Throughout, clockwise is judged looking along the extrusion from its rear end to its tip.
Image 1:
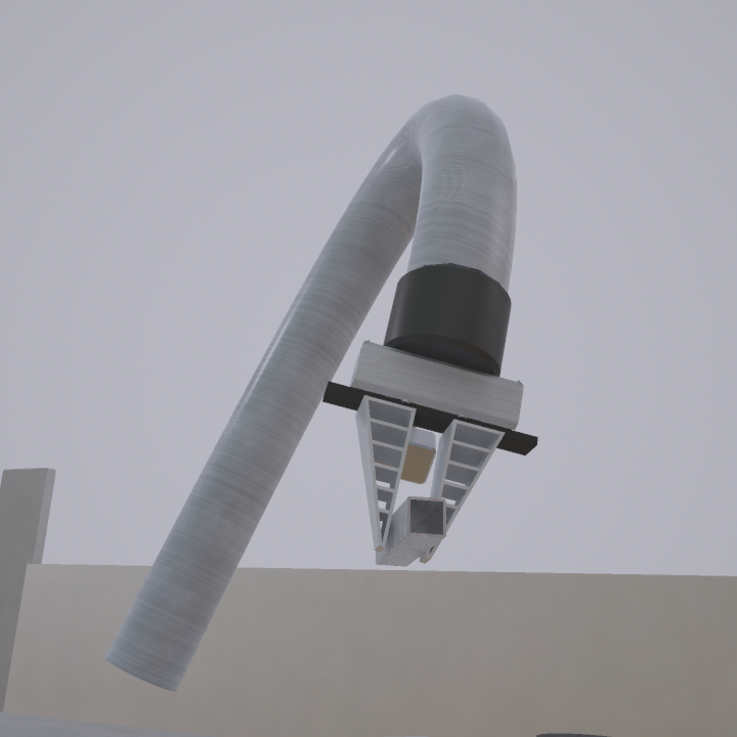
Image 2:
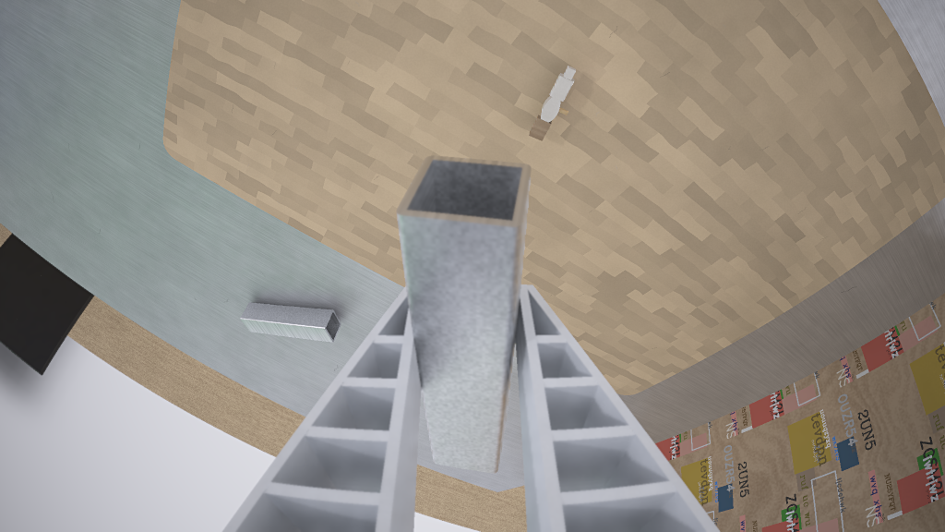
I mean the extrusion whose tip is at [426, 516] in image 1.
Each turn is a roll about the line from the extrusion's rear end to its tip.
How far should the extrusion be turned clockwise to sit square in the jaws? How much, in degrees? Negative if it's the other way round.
-10.7

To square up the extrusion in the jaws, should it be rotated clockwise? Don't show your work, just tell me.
no
